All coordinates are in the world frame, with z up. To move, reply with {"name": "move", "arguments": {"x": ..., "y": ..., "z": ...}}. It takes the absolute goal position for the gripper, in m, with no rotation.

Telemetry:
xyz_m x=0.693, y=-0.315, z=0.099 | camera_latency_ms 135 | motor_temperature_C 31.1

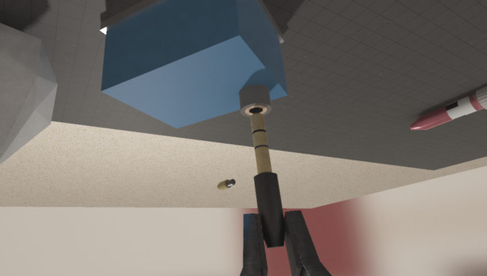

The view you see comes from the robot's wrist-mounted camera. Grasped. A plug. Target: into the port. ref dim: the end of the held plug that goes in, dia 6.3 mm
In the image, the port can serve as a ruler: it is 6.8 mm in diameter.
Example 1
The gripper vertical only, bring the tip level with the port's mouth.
{"name": "move", "arguments": {"x": 0.693, "y": -0.315, "z": 0.097}}
